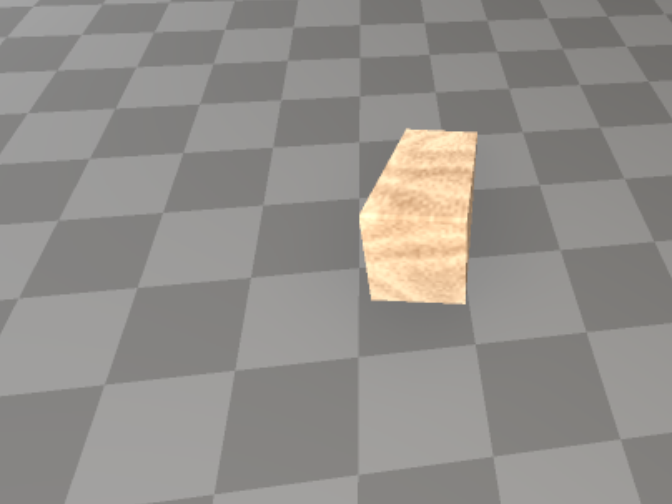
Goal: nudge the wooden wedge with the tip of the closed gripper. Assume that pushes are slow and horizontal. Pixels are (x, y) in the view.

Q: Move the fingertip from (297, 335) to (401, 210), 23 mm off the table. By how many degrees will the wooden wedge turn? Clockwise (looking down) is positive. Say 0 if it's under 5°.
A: 0
